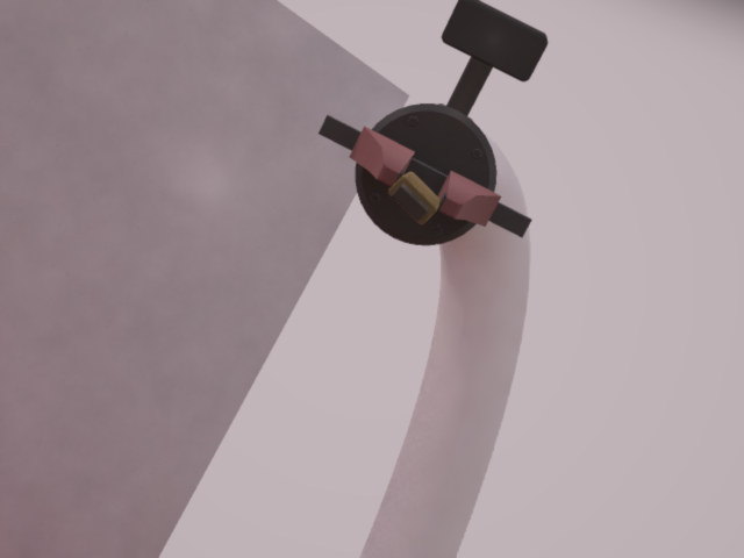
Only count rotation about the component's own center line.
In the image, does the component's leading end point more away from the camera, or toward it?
toward
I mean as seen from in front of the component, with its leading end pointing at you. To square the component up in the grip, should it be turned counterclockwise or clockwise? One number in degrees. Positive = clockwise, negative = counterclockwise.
-17
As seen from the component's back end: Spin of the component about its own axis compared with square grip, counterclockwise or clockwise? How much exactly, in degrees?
17° counterclockwise
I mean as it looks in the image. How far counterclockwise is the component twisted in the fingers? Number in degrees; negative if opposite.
-17
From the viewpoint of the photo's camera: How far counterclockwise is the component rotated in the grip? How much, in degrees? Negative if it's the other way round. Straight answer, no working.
-17
